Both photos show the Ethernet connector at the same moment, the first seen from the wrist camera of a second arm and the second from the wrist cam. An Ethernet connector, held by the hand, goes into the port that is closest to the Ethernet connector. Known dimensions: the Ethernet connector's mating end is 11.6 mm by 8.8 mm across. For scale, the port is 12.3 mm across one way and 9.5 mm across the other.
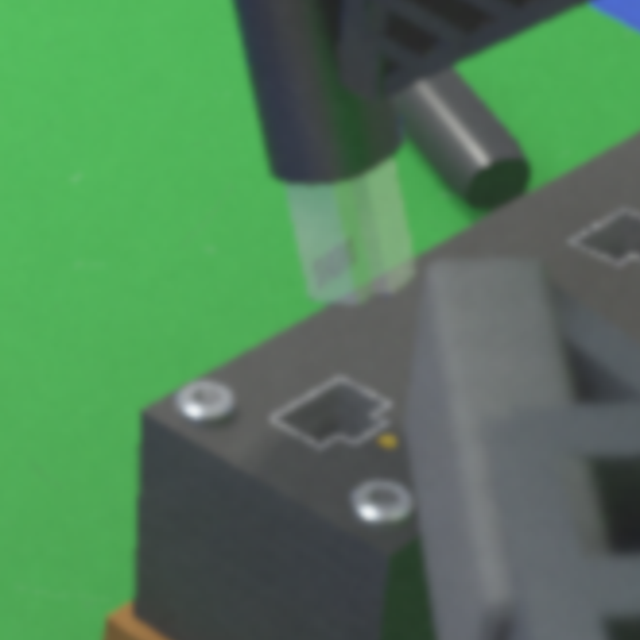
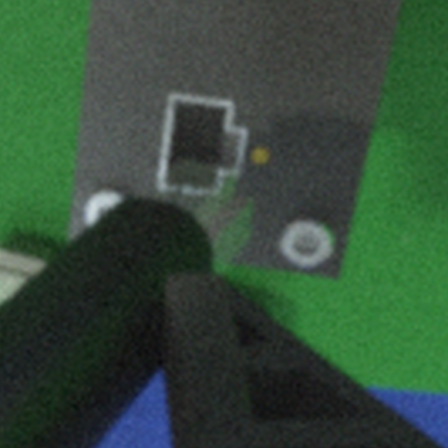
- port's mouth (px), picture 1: (330, 411)
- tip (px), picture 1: (362, 282)
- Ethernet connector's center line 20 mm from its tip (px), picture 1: (329, 119)
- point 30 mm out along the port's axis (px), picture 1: (350, 193)
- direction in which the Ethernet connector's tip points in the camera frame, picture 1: [0.23, 0.91, 0.34]
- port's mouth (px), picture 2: (195, 146)
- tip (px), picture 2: (207, 208)
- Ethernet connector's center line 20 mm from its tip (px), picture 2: (137, 282)
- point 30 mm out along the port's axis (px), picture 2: (175, 242)
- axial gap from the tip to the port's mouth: 19.6 mm
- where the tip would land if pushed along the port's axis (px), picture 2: (216, 149)
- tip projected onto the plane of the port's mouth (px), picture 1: (349, 422)
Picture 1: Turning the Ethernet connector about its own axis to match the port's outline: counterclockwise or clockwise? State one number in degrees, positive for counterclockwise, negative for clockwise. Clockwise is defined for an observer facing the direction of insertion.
-6
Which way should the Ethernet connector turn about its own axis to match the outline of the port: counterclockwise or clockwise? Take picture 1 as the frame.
clockwise
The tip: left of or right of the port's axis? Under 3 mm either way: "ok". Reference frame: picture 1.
ok
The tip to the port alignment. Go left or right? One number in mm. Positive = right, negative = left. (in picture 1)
-2.3
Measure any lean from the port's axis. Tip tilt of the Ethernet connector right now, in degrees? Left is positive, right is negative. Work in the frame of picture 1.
-16°
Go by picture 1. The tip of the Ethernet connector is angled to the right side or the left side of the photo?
It is angled to the right side.
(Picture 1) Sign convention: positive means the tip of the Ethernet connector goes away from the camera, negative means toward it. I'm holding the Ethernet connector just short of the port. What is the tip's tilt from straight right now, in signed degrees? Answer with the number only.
-8
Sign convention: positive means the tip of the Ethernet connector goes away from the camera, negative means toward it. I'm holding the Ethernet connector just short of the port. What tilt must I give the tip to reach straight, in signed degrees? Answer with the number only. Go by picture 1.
8
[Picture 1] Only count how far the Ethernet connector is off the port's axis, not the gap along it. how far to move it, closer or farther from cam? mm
farther, 1.8 mm
